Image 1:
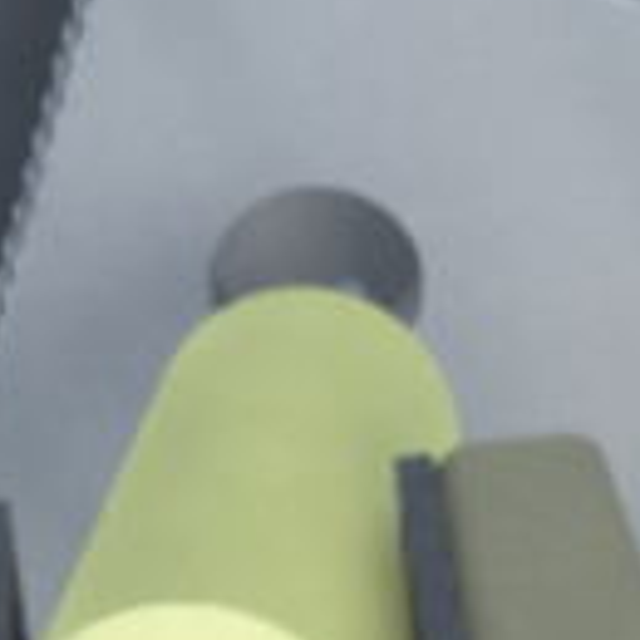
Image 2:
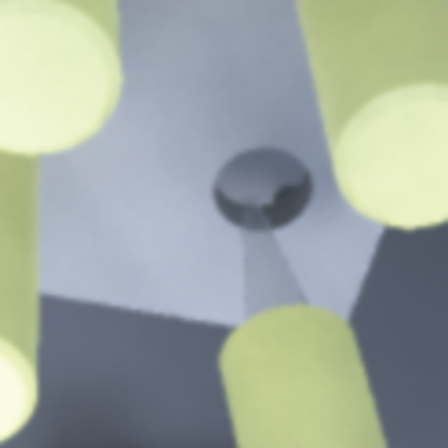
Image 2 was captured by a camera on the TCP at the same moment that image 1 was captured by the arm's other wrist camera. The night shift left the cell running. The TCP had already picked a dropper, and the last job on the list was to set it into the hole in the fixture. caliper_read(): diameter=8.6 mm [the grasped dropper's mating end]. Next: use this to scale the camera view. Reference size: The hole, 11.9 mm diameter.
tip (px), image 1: [349, 296]
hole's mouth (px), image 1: [316, 285]
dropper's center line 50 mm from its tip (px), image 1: [247, 612]
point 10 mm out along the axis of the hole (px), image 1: [314, 362]
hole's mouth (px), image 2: [263, 190]
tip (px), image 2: [248, 201]
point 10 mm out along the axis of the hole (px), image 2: [271, 238]
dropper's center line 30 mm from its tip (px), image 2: [296, 388]
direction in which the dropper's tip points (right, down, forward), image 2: [-0.21, -0.71, 0.67]
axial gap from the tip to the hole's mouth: 1.9 mm
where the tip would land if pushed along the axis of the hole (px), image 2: [247, 192]
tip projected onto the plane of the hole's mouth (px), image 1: [349, 282]
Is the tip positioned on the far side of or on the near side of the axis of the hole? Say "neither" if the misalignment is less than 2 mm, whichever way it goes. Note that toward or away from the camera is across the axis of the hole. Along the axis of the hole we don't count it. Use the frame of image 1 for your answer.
neither
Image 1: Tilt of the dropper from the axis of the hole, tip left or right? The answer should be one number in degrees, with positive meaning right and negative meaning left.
5
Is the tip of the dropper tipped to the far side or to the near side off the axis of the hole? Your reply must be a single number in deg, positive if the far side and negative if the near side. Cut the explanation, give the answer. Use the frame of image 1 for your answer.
8
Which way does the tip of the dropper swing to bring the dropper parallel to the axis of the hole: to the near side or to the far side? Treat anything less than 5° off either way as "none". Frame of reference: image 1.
near side
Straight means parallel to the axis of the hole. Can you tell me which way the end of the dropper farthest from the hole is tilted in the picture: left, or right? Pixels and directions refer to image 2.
Right
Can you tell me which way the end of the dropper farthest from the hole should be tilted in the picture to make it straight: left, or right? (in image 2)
Left
